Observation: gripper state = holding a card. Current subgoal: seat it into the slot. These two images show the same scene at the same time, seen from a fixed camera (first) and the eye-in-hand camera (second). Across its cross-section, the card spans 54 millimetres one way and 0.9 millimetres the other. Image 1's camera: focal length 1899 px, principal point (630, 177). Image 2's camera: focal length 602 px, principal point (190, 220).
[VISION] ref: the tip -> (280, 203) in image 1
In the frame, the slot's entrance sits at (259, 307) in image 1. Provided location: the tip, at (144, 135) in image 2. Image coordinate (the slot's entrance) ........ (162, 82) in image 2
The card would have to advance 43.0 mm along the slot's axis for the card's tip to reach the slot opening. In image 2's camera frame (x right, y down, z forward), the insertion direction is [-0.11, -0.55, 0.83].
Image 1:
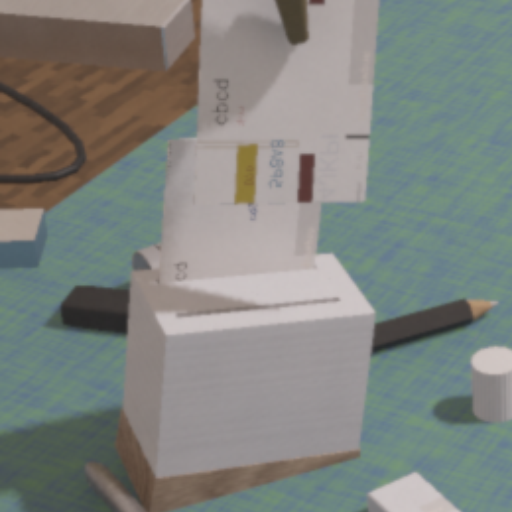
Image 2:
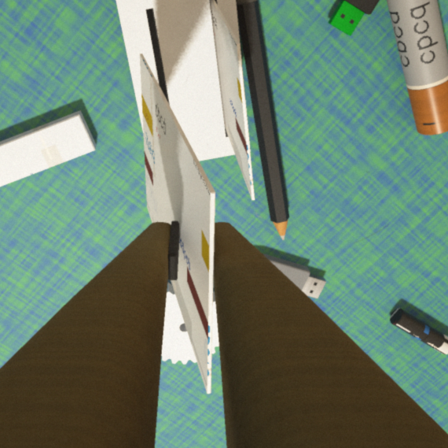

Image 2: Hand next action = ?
Tilt the card's back end 7 degrees left, pivoting on its tip. Roll it 8 degrees counterclockwise, as seen from its back end. Shift the card 8.9 mm right and 0.7 mm to the near side. Then push it straight in.
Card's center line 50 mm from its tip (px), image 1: (289, 50)
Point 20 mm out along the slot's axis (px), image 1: (264, 253)
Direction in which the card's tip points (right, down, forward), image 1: [-0.11, 0.94, 0.32]
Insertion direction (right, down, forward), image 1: [-0.16, 0.90, 0.41]
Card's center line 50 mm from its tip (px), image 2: (175, 215)
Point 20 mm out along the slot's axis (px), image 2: (166, 102)
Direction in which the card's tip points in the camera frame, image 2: [-0.22, -0.53, 0.82]
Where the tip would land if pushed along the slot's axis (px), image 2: (139, 87)
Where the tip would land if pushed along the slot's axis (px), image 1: (269, 320)
